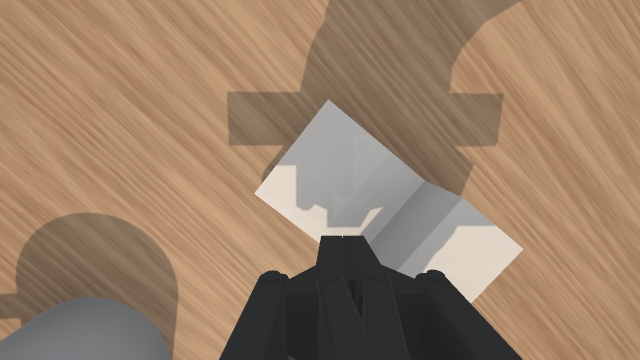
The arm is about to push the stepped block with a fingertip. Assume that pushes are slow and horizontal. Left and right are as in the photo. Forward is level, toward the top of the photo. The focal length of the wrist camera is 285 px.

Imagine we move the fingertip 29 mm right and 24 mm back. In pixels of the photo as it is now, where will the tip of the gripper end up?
(415, 319)

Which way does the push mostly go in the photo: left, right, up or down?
right

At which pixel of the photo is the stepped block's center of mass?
(385, 224)

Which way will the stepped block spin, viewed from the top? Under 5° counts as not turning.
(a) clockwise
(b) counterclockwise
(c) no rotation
b

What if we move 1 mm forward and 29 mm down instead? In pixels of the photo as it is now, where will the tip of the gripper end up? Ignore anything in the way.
(336, 230)

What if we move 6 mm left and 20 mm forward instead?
(325, 210)

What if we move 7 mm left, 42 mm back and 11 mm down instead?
(320, 341)

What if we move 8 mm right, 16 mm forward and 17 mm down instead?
(358, 208)
